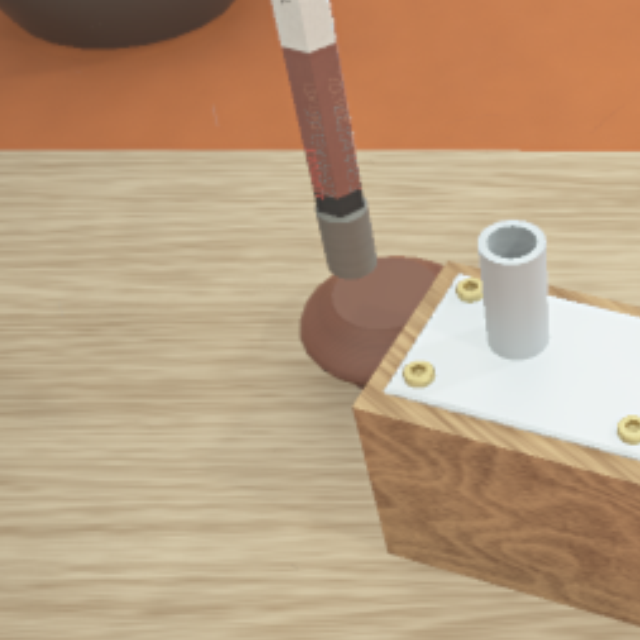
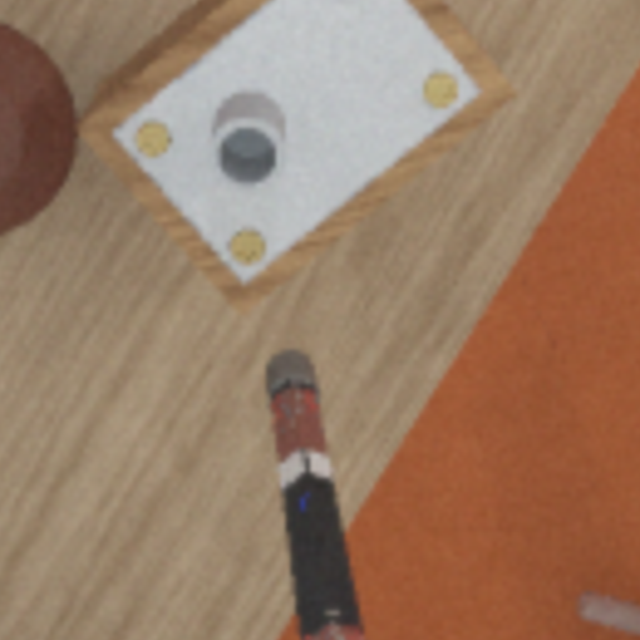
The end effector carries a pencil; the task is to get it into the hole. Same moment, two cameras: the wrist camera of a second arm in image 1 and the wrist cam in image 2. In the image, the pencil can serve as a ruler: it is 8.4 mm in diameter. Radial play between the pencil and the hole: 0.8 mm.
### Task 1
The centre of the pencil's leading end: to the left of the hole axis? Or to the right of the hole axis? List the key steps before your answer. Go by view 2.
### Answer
Leading end at (289, 372), hole at (247, 156)
Gap along the axis ≈ 14.1 mm
Pushed straight in, it lands at (289, 345)
Its miss has a component of 43.2 px right
Scale that way ≈ 5.83 px/mm
Offset = 43.2 / 5.83 = 7.4 mm
Answer: right
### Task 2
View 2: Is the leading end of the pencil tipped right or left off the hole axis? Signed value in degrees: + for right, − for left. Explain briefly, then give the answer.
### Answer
Leading end at (289, 372)
50 mm back along its center line: (308, 491)
If it were straight, that would be at (293, 491)
The difference has a component of 15.6 px right
At about 7.25 px/mm, that's 15.6 / 7.25 = 2.2 mm
Its rear end leans asin(2.2 / 50) = 3° that way, so its leading end points left
Answer: -3
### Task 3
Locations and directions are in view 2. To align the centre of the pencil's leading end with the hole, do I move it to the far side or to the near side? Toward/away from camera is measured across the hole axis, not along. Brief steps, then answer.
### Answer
View 2: leading end at (289, 372), hole at (247, 156)
View 1: leading end at (353, 266), hole at (511, 242)
Let g be the gap along the axis, d the offset away from view 2's camera, and s the offset to the right in view 2
s ≈ 7.4 mm
In view 2 it looks 35.2 mm out along the axis: 0.21 g + 0.98 d - 0.06 s = 35.2
In view 1 it looks -2.8 mm out along the axis: 0.76 g - 0.27 d - 0.58 s = -2.8
Solving: g = 13.8 mm, d = 33.4 mm
Answer: near side
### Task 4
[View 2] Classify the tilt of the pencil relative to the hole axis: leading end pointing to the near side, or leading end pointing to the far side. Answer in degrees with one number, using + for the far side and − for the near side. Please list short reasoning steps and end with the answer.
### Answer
If it were straight, the pencil would be seen about 19° from end-on
It's seen about 19° from end-on
Its rear end leans 19 - 19 = 0°
Answer: 0
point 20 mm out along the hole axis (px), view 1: (505, 157)
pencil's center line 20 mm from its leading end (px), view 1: (335, 173)
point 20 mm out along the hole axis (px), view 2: (245, 182)
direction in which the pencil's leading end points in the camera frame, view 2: [-0.05, -0.23, 0.97]
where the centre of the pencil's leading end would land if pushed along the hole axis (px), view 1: (365, 325)
